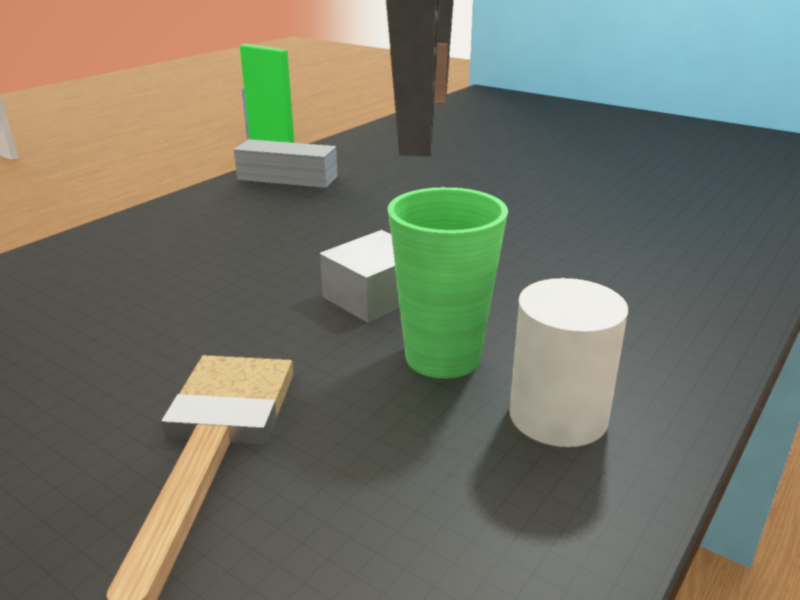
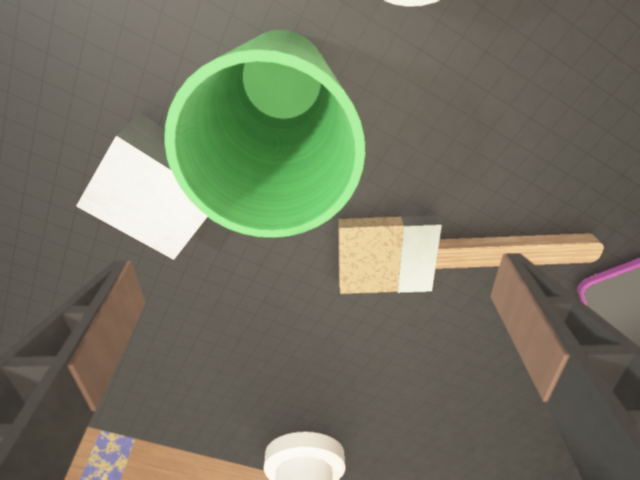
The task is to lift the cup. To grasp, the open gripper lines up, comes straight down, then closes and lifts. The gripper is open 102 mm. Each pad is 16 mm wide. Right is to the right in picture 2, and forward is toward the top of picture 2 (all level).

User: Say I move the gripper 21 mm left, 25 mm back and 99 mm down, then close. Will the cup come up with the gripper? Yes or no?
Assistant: No
